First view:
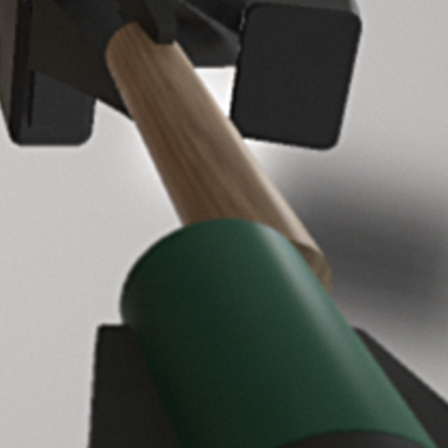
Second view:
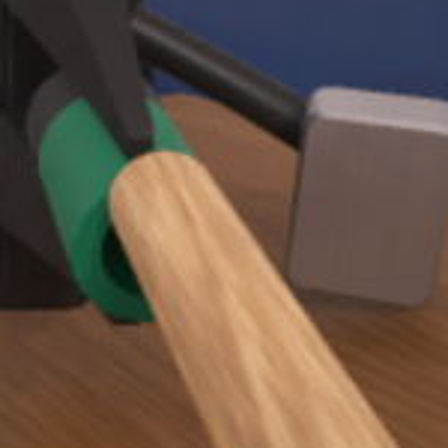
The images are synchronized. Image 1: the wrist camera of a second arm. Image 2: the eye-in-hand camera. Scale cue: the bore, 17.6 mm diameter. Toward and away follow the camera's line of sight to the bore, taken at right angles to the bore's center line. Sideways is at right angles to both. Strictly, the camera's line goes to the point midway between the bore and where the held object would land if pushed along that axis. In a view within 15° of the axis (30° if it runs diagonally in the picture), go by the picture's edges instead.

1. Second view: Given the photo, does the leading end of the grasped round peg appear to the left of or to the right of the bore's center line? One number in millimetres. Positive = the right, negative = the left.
4.7

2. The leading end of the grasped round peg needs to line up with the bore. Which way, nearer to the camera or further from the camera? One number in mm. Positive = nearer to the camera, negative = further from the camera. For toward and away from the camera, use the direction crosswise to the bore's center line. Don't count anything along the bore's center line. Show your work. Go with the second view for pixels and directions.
The second view: tip at (161, 200), bore at (154, 250)
The first view: tip at (274, 287), bore at (212, 296)
Let g be the gap along the axis, d the offset away from the second view's camera, and s the offset to the right in the second view
s ≈ 4.7 mm
In the second view it looks -6.7 mm out along the axis: 0.5 g + 0.87 d - 0.02 s = -6.7
In the first view it looks 8.7 mm across the axis (right is positive): -0.54 d + 0.84 s = 8.7
Solving: g = 2.1 mm, d = -8.8 mm
Answer: -8.8

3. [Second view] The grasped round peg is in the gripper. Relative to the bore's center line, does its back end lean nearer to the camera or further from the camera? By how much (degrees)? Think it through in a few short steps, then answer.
Tip at (161, 200)
50 mm back along its center line: (249, 356)
If it were straight, that would be at (252, 370)
The difference has a component of 14.3 px nearer to the camera
At about 6.87 px/mm, that's 14.3 / 6.87 = 2.1 mm
Its back end leans asin(2.1 / 50) = 2° that way, so its tip points further from the camera
Answer: 2° nearer
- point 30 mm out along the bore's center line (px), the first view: (158, 190)
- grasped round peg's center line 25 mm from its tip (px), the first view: (224, 201)
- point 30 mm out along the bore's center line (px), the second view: (200, 346)
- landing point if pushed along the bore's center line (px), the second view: (158, 195)
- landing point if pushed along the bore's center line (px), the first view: (279, 297)
